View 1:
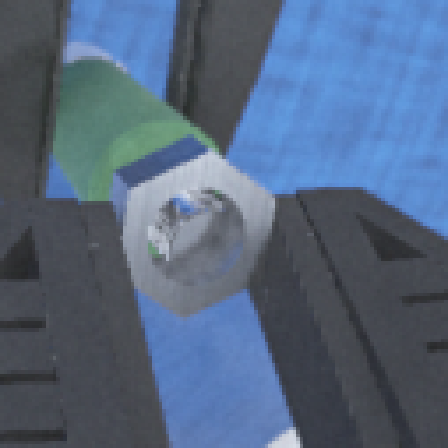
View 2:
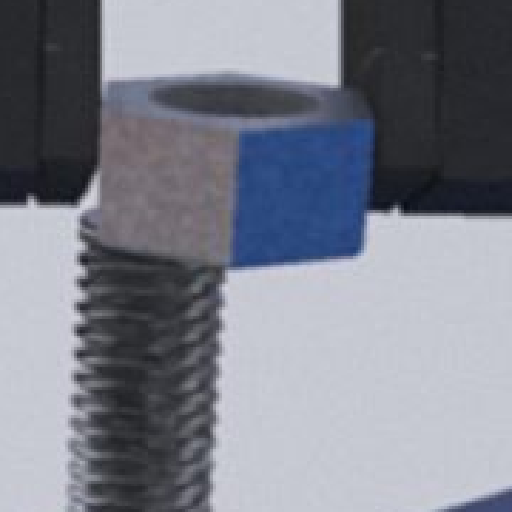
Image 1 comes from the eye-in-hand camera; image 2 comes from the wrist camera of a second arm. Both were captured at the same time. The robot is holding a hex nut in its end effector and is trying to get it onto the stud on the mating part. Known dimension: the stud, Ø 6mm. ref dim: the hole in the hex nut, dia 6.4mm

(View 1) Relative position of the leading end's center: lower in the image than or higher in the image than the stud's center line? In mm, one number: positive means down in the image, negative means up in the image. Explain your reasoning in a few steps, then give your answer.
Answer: Leading end at (177, 214), stud at (210, 249)
Gap along the axis ≈ 0.2 mm
Pushed straight on, it lands at (176, 213)
Its miss has a component of 37.8 px up in the image
Scale that way ≈ 14.18 px/mm
Offset = 37.8 / 14.18 = 2.7 mm
So: -2.7

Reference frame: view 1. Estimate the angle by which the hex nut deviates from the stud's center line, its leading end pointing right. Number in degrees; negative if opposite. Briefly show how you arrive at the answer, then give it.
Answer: Leading end at (177, 214)
10 mm back along its center line: (219, 262)
If it were straight, that would be at (219, 262)
The difference has a component of 0.2 px right
At about 16.36 px/mm, that's 0.2 / 16.36 = 0.0 mm
Its back end leans asin(0.0 / 10) = 0° that way
So: 0
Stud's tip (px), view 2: (153, 218)
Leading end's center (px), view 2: (227, 233)
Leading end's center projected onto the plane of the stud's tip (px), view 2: (226, 237)
